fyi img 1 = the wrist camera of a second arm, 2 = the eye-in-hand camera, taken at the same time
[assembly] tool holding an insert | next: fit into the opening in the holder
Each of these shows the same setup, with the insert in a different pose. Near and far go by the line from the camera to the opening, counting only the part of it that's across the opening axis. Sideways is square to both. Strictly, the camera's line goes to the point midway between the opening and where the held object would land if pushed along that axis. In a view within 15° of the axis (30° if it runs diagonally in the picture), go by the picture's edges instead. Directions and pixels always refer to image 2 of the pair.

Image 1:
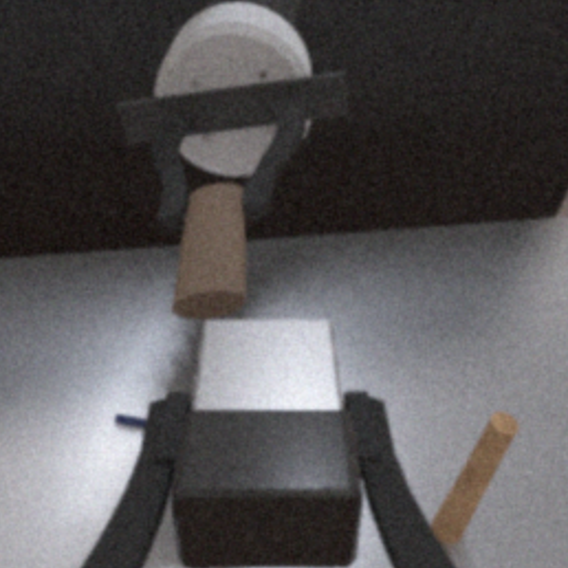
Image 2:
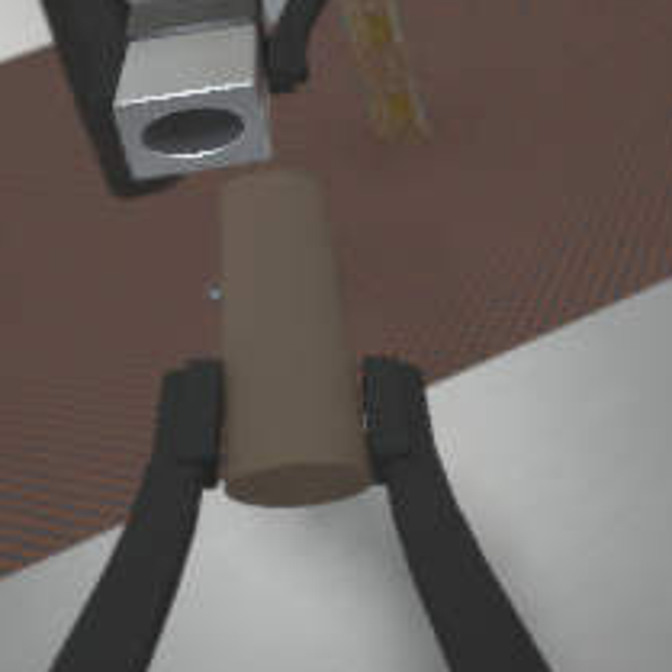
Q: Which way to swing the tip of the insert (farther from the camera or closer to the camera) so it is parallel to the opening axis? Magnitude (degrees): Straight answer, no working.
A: Farther, 1°
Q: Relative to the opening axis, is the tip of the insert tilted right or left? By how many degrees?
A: Left, 2°
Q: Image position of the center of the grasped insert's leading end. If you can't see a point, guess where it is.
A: [272, 190]
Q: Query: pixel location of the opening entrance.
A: [193, 132]
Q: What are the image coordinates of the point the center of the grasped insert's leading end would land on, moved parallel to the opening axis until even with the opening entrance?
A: [270, 131]
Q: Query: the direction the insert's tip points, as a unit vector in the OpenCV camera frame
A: [-0.10, -0.54, 0.83]

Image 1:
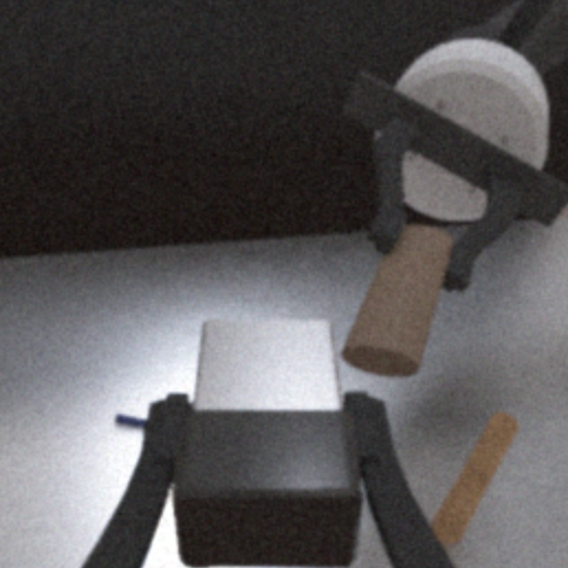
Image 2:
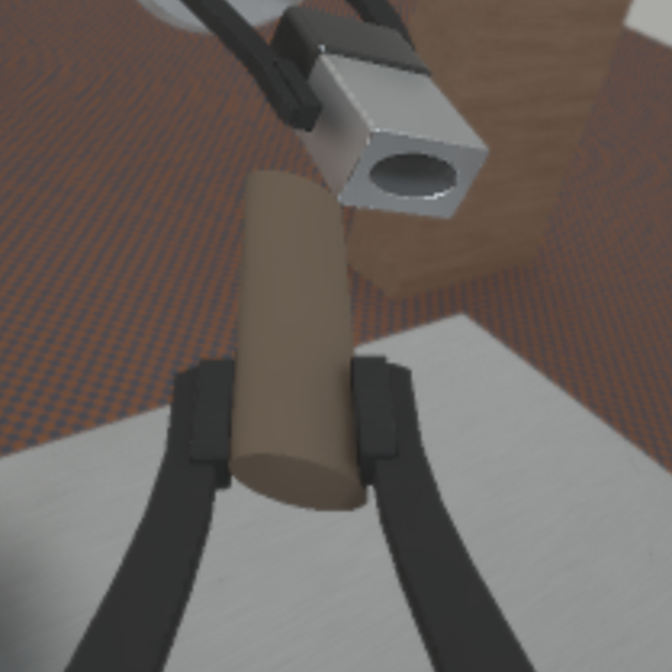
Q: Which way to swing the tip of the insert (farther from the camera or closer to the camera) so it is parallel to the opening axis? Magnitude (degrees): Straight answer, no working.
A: Closer, 15°
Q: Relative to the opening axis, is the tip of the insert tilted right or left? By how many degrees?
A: Right, 14°
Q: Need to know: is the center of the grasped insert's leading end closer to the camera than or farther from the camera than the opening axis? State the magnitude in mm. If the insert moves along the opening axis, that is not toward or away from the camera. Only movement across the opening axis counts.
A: Closer, 19.4 mm
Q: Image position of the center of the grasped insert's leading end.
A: [294, 195]
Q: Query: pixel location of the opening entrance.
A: [415, 176]
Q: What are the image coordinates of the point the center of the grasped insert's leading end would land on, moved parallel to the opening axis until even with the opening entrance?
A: [288, 184]
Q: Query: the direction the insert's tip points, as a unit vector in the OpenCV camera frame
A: [-0.04, -0.52, 0.85]

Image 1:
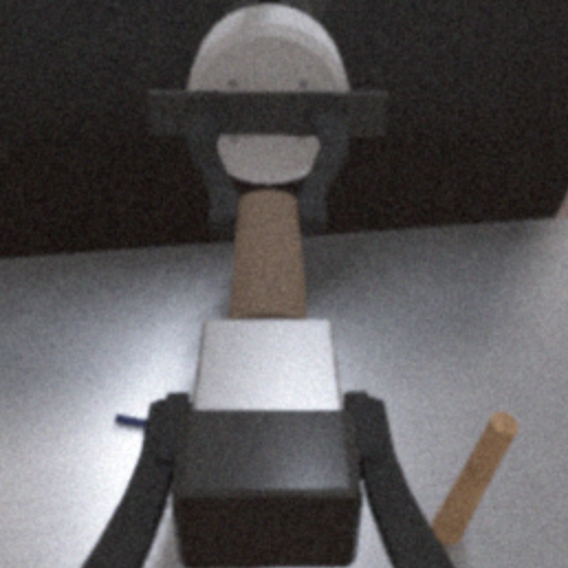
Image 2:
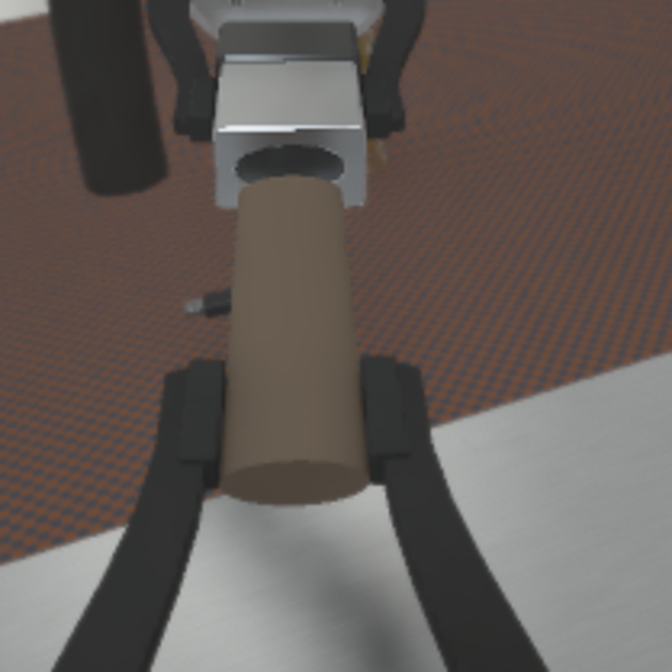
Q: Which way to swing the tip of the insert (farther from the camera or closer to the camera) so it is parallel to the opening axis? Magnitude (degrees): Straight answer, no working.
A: 0°
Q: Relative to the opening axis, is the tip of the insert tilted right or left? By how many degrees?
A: 0°
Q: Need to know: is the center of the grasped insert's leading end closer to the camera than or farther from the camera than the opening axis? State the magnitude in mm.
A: 0.0 mm
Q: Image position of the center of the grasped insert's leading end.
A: [290, 195]
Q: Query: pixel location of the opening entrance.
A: [290, 169]
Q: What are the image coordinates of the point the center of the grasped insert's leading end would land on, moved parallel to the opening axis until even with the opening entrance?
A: [290, 169]
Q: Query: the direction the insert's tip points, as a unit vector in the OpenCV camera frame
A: [-0.04, -0.52, 0.85]

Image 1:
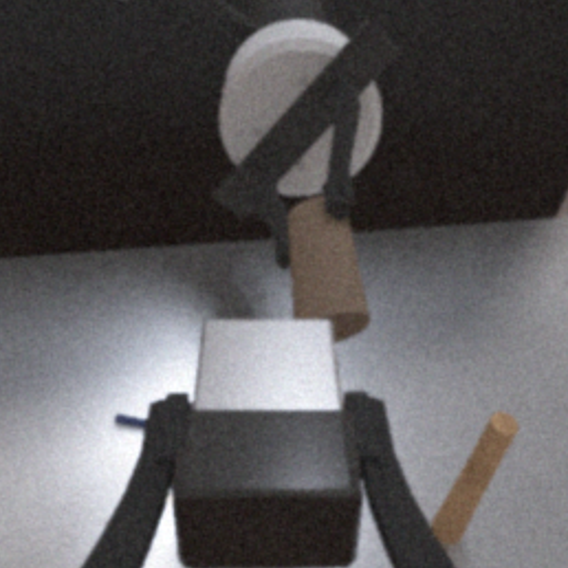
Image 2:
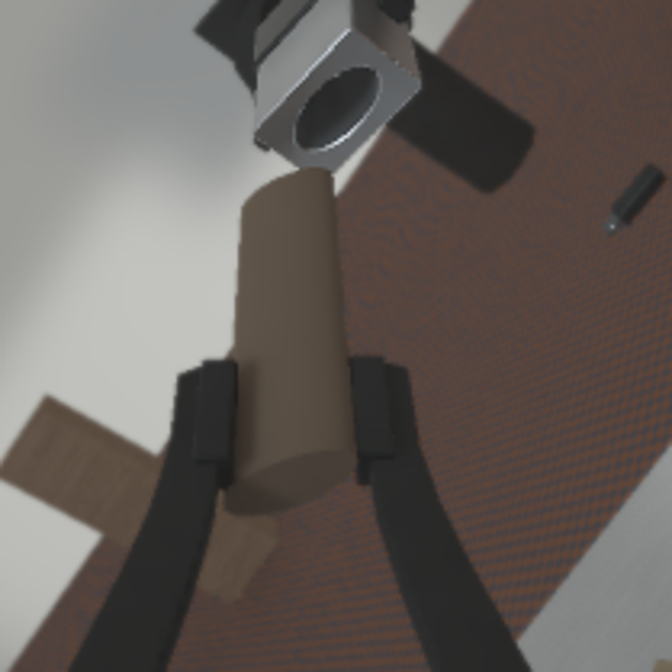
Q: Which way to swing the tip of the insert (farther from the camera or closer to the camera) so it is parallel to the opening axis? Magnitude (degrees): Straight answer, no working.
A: Farther, 1°
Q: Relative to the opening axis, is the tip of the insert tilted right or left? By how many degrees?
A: Left, 1°
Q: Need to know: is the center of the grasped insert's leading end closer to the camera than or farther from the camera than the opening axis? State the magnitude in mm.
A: Farther, 14.4 mm
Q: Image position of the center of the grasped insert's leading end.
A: [286, 195]
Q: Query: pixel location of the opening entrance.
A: [336, 110]
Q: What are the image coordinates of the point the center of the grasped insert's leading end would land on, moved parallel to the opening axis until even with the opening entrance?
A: [287, 168]
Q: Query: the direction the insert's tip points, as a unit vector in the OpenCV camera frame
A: [-0.04, -0.52, 0.85]

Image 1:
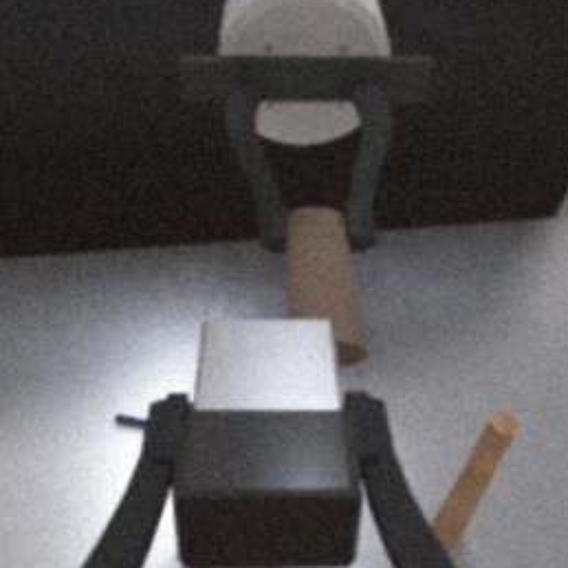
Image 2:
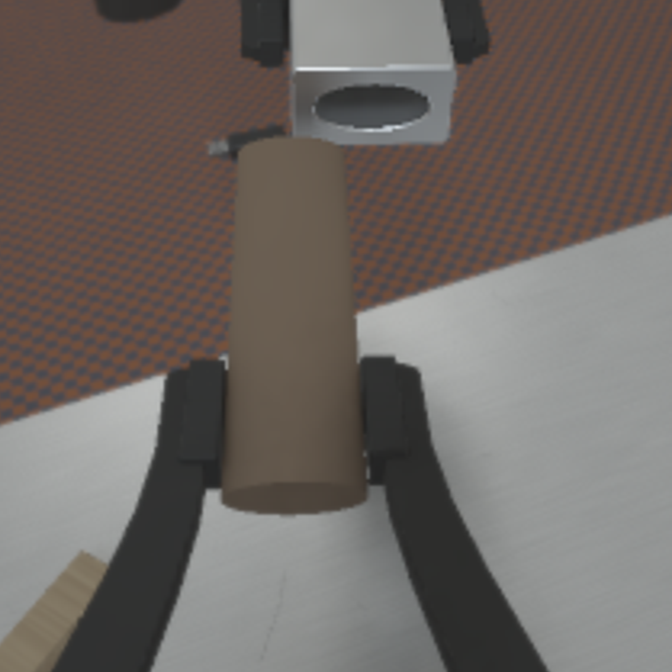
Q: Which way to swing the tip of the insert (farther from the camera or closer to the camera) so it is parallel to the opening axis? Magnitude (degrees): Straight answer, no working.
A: Closer, 1°
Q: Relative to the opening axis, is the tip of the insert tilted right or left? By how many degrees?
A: 0°
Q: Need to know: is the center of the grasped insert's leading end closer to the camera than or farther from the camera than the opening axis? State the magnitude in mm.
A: Farther, 5.4 mm
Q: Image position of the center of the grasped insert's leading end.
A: [291, 154]
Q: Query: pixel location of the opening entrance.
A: [372, 108]
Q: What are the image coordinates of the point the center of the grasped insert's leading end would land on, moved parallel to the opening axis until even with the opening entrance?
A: [291, 132]
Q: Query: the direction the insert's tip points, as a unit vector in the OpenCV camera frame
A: [-0.04, -0.68, 0.74]

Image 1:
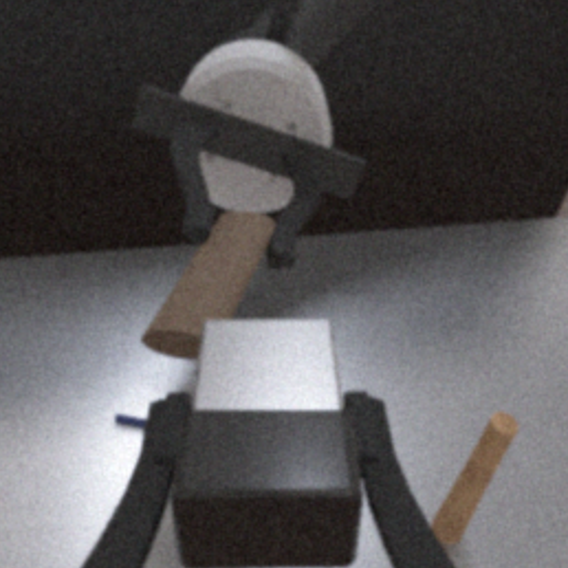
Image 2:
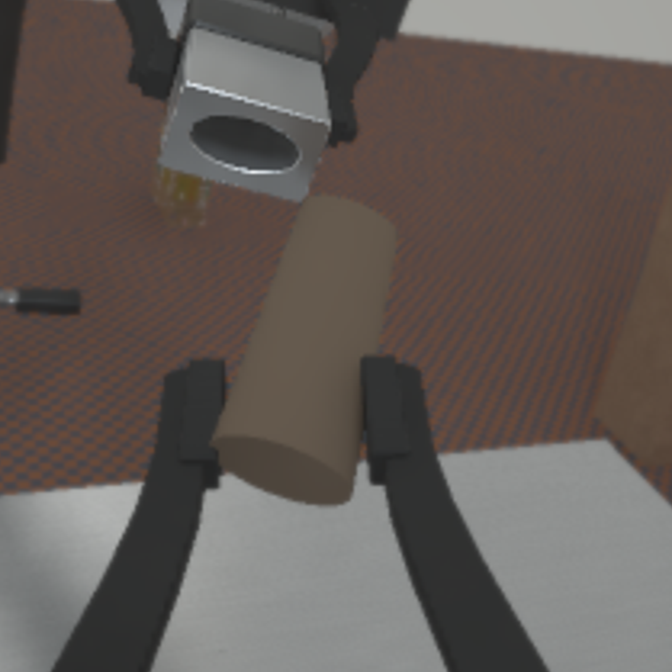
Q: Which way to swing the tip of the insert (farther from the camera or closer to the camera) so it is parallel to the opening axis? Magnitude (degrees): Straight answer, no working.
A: Closer, 4°
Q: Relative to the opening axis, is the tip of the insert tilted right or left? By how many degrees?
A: Right, 12°
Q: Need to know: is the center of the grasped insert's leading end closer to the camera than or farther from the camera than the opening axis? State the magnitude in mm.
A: Farther, 15.3 mm
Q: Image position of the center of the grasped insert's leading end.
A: [349, 221]
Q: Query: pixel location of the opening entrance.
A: [245, 145]
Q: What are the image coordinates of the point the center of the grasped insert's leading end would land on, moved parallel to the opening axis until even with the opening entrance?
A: [345, 197]
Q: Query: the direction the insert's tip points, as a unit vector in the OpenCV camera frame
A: [0.15, -0.42, 0.89]
